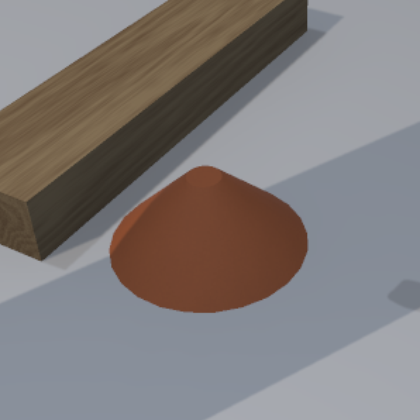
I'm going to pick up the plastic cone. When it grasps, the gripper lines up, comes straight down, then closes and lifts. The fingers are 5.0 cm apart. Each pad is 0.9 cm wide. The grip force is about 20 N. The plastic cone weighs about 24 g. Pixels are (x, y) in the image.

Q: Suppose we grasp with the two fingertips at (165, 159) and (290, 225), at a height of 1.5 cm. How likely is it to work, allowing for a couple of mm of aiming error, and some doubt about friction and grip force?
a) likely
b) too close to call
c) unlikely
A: c
